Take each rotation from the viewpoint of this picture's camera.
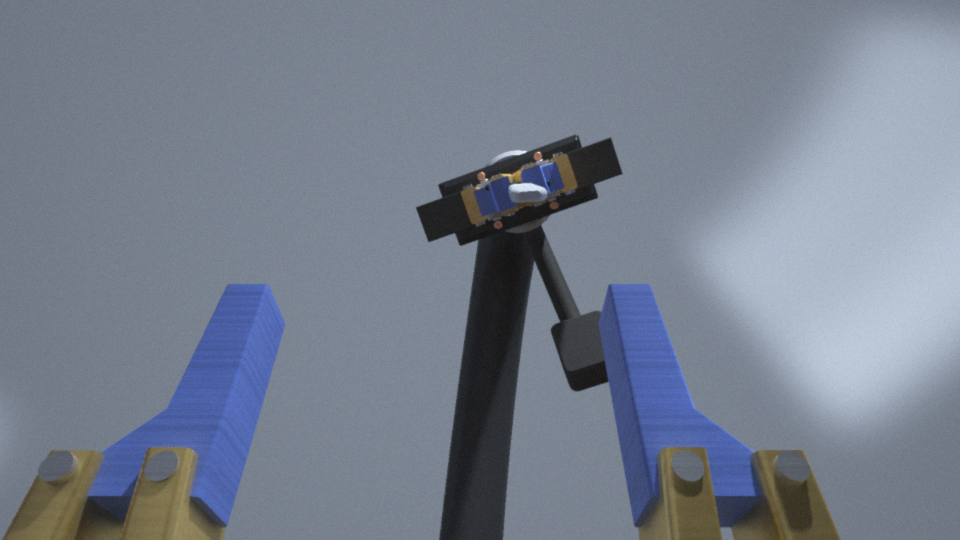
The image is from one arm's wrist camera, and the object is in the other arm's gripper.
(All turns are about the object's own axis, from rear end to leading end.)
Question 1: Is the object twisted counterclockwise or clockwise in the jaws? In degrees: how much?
16° clockwise
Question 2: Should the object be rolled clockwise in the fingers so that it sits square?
No
